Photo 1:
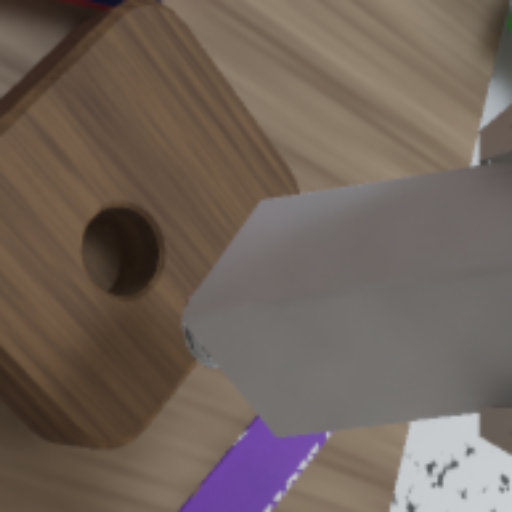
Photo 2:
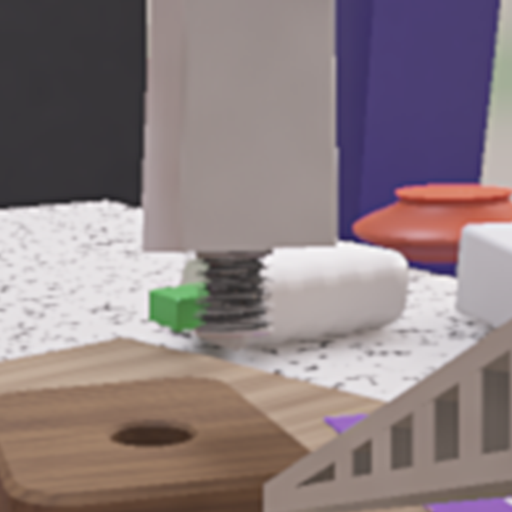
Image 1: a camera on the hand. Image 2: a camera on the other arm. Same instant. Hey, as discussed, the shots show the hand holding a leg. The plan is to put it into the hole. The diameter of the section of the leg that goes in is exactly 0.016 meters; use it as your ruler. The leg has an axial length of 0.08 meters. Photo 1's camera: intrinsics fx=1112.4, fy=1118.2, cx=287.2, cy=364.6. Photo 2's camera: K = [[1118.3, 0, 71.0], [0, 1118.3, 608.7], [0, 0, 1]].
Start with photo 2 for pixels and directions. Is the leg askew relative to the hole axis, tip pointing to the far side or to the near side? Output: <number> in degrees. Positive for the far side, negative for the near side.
-8
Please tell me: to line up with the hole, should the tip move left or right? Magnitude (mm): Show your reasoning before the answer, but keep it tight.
Tip at [233, 334], hole at [151, 433]
Gap along the axis ≈ 20.4 mm
Pushed straight in, it lands at [231, 434]
Its miss has a component of 79.5 px right
Scale that way ≈ 4.89 px/mm
Offset = 79.5 / 4.89 = 16.3 mm
Final answer: 16.3 mm left
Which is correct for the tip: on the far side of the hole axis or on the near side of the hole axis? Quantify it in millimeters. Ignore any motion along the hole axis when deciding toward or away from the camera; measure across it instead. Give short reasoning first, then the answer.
Photo 2: tip at [233, 334], hole at [151, 433]
Photo 1: tip at [212, 326], hole at [123, 251]
Let g be the gap along the axis, d the offset away from photo 2's camera, and s the offset to the right in photo 2
s ≈ 16.3 mm
In photo 2 it looks 18.8 mm out along the axis: 0.96 g + 0.29 d - 0.01 s = 18.8
In photo 1 it looks 13.7 mm out along the axis: 0.52 g + 0.8 d + 0.28 s = 13.7
Solving: g = 20.3 mm, d = -1.8 mm
Final answer: 1.8 mm to the near side
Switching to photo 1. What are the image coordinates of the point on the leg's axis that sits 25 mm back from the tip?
[312, 312]
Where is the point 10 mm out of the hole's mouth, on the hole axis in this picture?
[151, 246]
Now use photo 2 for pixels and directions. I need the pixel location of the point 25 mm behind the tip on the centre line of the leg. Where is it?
[234, 198]
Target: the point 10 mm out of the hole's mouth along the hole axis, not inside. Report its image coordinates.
[150, 385]
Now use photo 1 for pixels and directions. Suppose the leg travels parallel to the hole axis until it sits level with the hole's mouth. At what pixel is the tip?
[152, 329]
